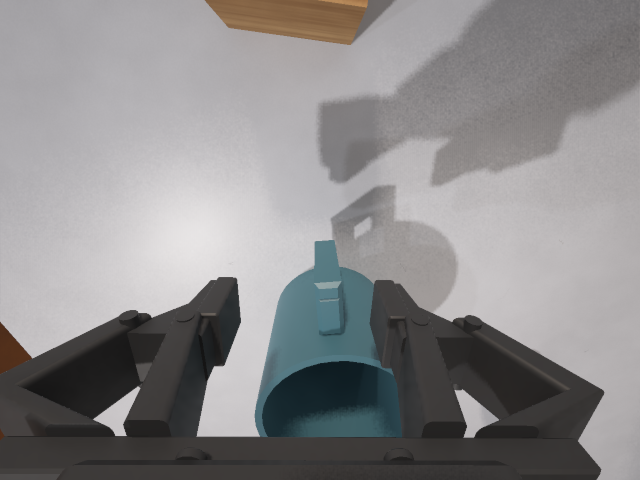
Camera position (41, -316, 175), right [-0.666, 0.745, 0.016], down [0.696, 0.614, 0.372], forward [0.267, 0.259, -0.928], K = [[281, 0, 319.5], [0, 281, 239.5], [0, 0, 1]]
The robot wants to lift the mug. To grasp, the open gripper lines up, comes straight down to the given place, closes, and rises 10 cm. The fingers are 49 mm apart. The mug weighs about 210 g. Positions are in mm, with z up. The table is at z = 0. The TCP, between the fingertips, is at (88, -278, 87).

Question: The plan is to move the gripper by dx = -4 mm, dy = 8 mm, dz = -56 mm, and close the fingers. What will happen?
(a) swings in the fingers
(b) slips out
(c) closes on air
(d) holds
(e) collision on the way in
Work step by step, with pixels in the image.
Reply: Open fingertips: (281, 246) and (369, 248)
Their height above the table: 31 mm
Way in: clear.
The fingers overlap it by 40 mm from their tips.
Width at the pads: 12 mm
Once gripped, the pads press on it head-on.
Weight: about 210 g
Center of mass: (332, 339), 59 mm horizontally from the middle of where it's gripped
The pads can hold that.
Answer: d

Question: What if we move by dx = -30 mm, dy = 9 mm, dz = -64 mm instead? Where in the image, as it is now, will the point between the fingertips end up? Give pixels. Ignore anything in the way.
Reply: (357, 211)

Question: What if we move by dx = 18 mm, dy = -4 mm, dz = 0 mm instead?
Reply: (267, 325)

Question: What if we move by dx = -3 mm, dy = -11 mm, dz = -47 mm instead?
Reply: (297, 233)

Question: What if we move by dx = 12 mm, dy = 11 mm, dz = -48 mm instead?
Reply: (310, 277)

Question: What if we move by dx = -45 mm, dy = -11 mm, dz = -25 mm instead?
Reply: (359, 179)

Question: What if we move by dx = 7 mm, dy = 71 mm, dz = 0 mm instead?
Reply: (417, 400)

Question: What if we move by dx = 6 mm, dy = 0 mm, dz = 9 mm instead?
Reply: (293, 329)

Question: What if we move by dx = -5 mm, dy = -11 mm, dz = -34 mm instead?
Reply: (297, 241)
